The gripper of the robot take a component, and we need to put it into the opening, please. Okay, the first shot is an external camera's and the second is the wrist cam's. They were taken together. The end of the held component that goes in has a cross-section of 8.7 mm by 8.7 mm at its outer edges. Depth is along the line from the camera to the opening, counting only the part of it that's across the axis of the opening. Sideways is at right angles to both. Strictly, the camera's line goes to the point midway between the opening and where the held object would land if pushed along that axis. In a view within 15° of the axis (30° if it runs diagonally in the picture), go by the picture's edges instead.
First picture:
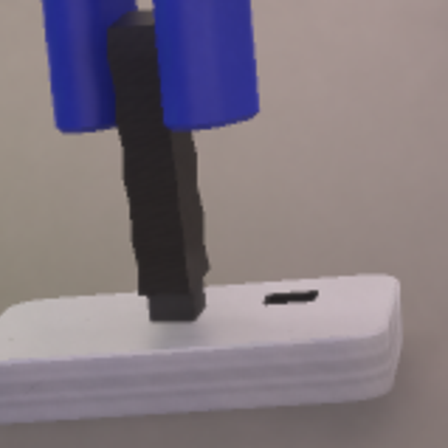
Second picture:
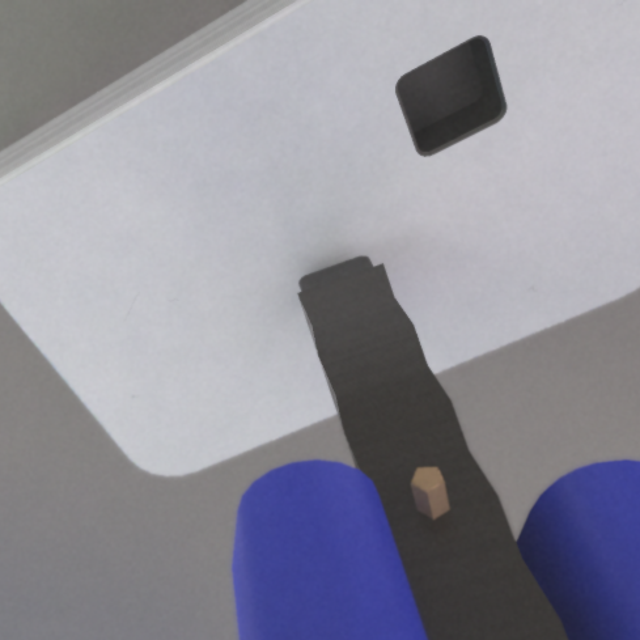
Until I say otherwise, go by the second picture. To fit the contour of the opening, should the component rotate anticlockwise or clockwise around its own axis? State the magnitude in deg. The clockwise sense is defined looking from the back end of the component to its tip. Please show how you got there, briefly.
Across its tip, its midline runs from (306, 302) to (372, 279)
Matched to the opening, that would run from (307, 305) to (371, 276)
So it's rolled about 8° clockwise
Answer: Anticlockwise, 8°

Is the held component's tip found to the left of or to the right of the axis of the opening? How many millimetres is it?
Left, 20.7 mm

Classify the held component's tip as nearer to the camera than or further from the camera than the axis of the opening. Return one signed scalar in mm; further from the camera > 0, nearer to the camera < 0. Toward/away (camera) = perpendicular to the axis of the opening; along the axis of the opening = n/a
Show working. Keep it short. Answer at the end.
The second picture: tip at (339, 291), opening at (451, 99)
The first picture: tip at (178, 315), opening at (290, 297)
Let g be the gap along the axis, d the offset away from the second picture's camera, and s the offset to the right in the second picture
s ≈ -20.7 mm
In the second picture it looks 6.7 mm out along the axis: 0.45 g + 0.86 d + 0.23 s = 6.7
In the first picture it looks -1.1 mm out along the axis: 0.98 g - 0.2 d + 0.01 s = -1.1
Solving: g = 1.6 mm, d = 12.5 mm
Answer: 12.5

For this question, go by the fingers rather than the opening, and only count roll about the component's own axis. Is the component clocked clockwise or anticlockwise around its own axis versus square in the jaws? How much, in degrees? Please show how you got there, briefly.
Across its tip, its midline runs from (306, 302) to (372, 279)
Square in the fingers, that would run from (305, 292) to (372, 290)
So it's rolled about 22° anticlockwise
Answer: Anticlockwise, 22°

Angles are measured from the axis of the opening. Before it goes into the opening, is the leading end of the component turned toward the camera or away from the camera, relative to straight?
toward

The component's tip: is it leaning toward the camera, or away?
toward
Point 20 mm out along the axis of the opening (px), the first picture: (281, 190)
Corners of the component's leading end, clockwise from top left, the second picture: (298, 277), (366, 253), (378, 304), (314, 326)
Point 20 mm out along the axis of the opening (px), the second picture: (528, 173)
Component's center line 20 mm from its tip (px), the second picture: (385, 406)
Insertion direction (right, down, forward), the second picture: [-0.01, -0.63, 0.78]
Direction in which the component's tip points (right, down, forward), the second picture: [-0.06, -0.70, 0.72]
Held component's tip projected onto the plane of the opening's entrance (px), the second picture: (336, 284)
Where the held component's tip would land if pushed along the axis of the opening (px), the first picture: (179, 323)

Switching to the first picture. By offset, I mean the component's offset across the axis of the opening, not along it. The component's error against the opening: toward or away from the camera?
Toward

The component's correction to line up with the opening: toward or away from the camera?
Away
